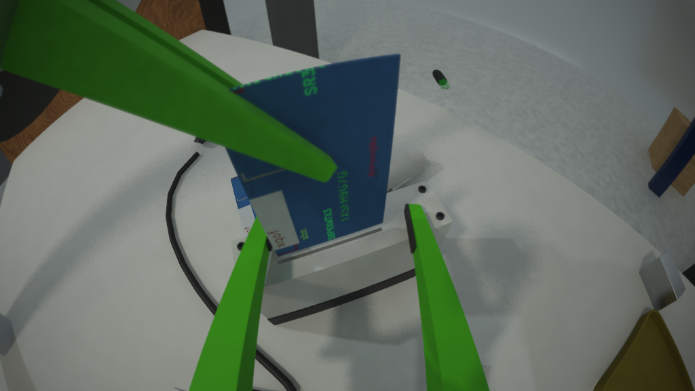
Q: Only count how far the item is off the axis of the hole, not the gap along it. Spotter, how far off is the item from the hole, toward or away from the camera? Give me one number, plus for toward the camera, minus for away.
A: -1.0 mm

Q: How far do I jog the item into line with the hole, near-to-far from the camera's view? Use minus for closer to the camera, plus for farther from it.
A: -1.0 mm
